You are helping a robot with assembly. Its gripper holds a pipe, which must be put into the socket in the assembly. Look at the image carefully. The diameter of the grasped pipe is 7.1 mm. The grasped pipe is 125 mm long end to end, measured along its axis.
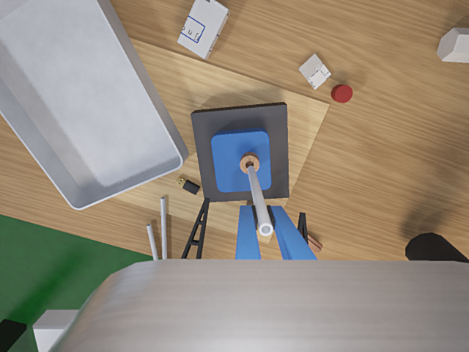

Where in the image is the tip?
(251, 169)

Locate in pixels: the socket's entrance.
(249, 165)

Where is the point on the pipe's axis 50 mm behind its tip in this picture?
(254, 184)

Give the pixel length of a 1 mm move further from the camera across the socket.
0.8

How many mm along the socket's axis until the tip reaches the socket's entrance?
Hard to tell at this size: about 15 to 45 mm. A closer look would settle it.

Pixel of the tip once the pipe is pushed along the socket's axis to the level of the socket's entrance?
(251, 158)

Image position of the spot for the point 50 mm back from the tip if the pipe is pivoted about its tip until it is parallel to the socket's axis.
(250, 191)

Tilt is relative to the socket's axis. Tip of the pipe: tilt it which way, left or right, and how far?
3.5° to the right

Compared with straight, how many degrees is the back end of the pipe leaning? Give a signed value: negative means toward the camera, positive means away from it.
-6.9°

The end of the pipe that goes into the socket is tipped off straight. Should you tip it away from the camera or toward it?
toward

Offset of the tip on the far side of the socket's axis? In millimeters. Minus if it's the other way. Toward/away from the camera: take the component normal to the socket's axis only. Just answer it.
-8
